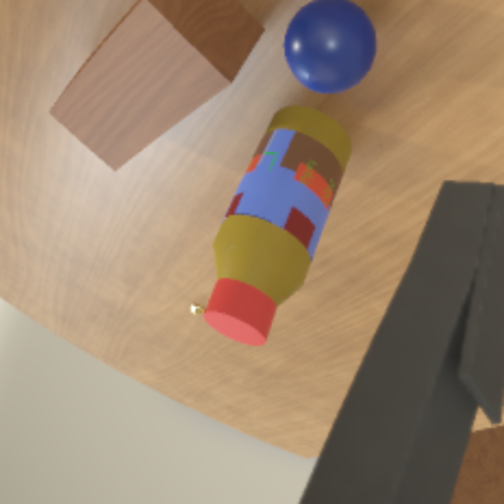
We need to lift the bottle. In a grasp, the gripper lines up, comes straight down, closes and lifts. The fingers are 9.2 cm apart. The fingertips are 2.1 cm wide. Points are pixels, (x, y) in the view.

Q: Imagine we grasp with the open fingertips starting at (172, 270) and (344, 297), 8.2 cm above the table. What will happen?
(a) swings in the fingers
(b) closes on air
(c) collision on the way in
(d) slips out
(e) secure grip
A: e
